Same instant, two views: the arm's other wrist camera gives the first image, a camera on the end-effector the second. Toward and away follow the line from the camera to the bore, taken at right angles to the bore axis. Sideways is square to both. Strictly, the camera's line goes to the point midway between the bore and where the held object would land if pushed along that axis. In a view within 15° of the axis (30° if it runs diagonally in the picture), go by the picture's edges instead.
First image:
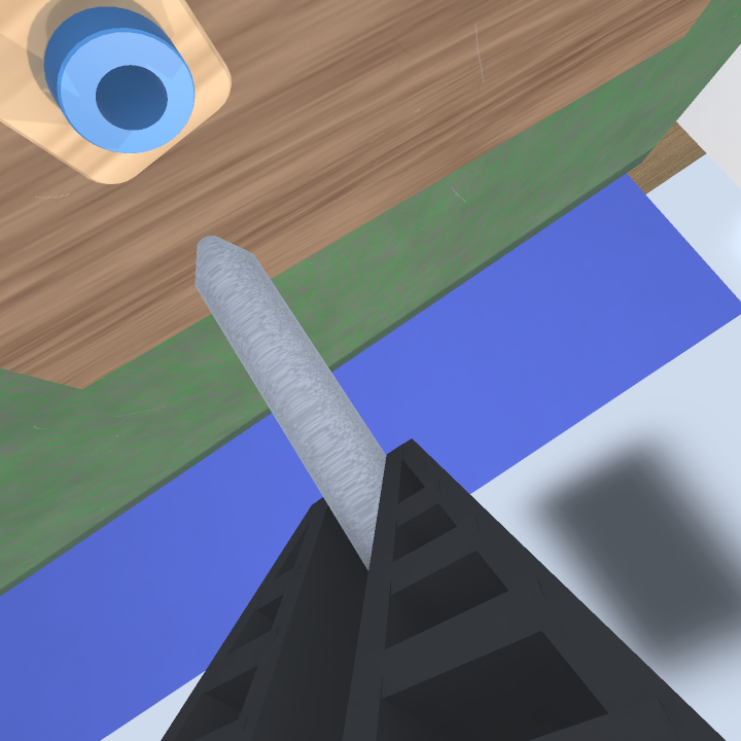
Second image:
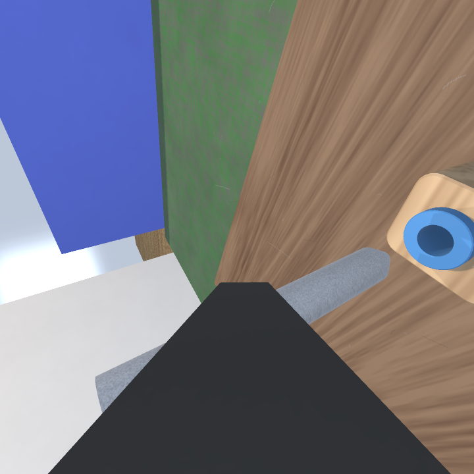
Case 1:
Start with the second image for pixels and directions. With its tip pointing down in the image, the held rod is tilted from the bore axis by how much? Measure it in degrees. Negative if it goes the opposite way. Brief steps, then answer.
Tip at [384, 257]
50 mm back along its center line: [261, 323]
If it were straight, that would be at [259, 318]
The difference has a component of 4.9 px down in the image
At about 4.31 px/mm, that's 4.9 / 4.31 = 1.1 mm
Its back end leans asin(1.1 / 50) = 1° that way, so its tip points up in the image
Answer: -1
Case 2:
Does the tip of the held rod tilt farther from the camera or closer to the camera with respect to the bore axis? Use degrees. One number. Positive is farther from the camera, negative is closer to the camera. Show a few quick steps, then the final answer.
If it were straight, the held rod would be seen about 38° from end-on
It's seen about 38° from end-on
Its back end leans 38 - 38 = 0°
Answer: 0
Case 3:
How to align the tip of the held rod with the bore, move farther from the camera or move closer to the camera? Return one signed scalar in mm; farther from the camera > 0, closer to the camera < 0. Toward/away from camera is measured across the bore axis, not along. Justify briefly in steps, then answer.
The second image: tip at [384, 257], bore at [434, 240]
The first image: tip at [208, 244], bore at [133, 99]
Let g be the gap along the axis, d the offset away from the second image's camera, and s the offset downward in the second image
s ≈ -2.6 mm
In the second image it looks 14.2 mm out along the axis: 0.5 g + 0.86 d + 0.02 s = 14.2
In the first image it looks -2.5 mm across the axis (right is positive): 0.98 d + 0.2 s = -2.5
Solving: g = 32.0 mm, d = -2.0 mm
Answer: +2.0
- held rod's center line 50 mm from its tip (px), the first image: [364, 490]
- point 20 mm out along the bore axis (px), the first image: [184, 179]
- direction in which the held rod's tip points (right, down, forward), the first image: [-0.55, -0.81, 0.20]
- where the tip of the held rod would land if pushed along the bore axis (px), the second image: [434, 232]
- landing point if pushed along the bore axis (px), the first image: [127, 115]
